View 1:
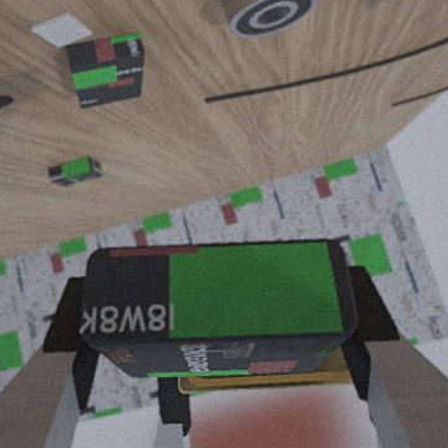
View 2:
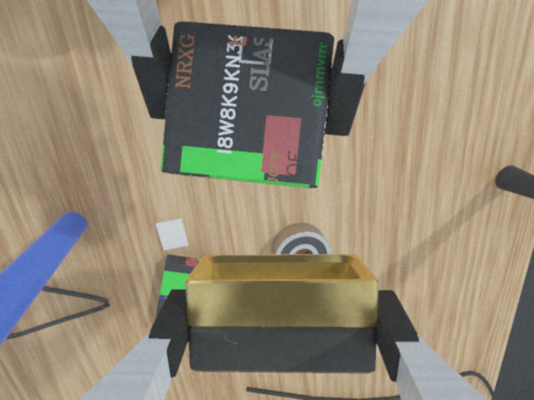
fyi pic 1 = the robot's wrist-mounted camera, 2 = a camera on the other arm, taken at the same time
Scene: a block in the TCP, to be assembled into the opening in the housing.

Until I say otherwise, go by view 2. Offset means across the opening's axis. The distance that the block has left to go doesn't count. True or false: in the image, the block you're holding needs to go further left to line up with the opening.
False

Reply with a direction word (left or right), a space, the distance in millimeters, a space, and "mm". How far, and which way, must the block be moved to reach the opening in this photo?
right 9.6 mm
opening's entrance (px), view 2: (280, 265)
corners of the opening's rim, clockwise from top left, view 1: (186, 313), (346, 301), (359, 370), (189, 379)
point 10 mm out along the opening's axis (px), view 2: (279, 228)
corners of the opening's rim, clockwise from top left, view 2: (211, 257), (349, 256), (364, 276), (198, 276)
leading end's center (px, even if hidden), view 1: (218, 337)
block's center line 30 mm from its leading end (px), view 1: (216, 298)
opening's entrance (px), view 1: (268, 340)

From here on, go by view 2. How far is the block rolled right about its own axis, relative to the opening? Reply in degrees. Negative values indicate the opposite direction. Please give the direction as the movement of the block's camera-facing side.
-1
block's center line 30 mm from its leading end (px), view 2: (252, 61)
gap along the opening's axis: 22.5 mm

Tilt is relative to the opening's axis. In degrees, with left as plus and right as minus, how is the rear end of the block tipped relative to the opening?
-7°

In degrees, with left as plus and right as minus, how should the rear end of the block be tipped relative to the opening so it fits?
+7°
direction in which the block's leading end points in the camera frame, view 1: [0.06, 0.53, 0.84]
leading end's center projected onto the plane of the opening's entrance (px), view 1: (229, 344)

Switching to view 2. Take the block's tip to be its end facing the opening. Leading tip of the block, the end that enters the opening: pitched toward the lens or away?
Toward the lens
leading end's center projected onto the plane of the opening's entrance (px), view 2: (243, 266)
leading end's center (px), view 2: (241, 180)
